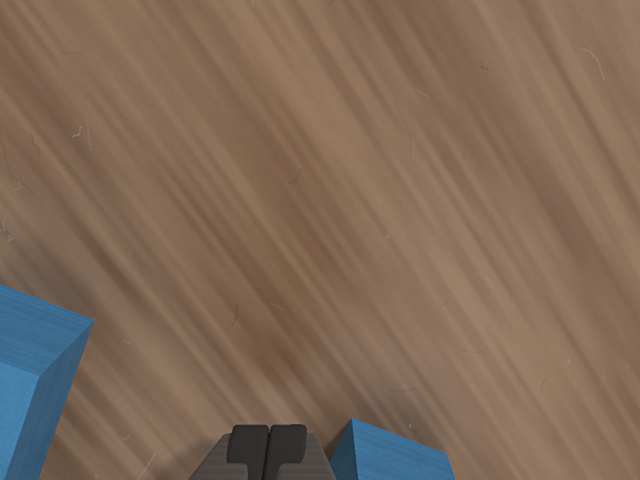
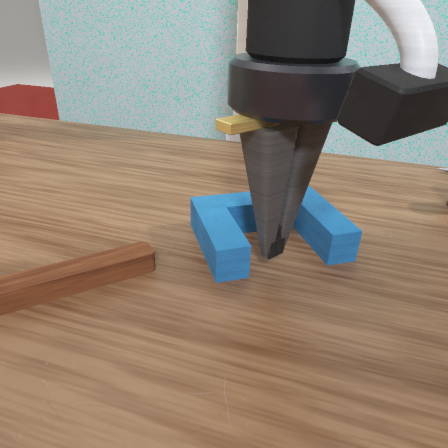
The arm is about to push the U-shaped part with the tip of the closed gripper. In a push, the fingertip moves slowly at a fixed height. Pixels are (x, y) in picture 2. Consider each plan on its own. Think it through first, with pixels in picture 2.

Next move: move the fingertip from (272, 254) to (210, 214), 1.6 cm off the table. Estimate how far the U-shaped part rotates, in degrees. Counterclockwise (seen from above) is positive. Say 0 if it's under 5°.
Center of mass: (265, 222)
Looking along the push, its line passes 3.1 cm left of the center of mass.
Pushing on the left turns it clockwise.
Answer: -31

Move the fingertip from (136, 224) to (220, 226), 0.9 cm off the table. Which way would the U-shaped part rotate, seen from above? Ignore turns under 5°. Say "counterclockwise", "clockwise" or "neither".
Center of mass: (265, 222)
Looking along the push, its line passes 0.1 cm left of the center of mass.
That leaves almost no lever to turn it.
Answer: neither
